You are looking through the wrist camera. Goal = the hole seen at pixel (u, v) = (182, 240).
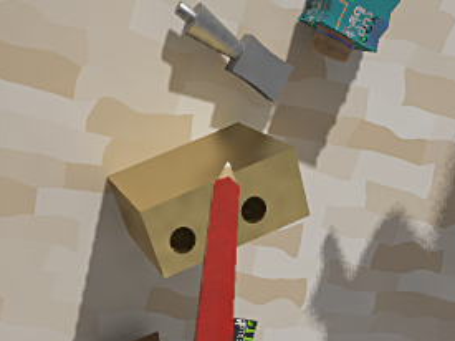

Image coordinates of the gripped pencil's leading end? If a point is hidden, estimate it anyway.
(227, 163)

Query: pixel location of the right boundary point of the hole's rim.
(195, 239)

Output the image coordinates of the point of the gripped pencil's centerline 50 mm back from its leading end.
(221, 234)

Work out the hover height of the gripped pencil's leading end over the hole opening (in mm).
10.6 mm

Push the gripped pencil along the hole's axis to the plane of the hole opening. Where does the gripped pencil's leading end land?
(217, 157)

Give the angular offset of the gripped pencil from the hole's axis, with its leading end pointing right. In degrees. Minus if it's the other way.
21

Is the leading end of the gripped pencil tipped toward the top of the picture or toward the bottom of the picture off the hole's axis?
Up

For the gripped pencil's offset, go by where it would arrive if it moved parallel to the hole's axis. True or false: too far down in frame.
False

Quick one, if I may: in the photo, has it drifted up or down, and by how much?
Up, 27.1 mm

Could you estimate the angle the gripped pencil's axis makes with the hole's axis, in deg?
24°
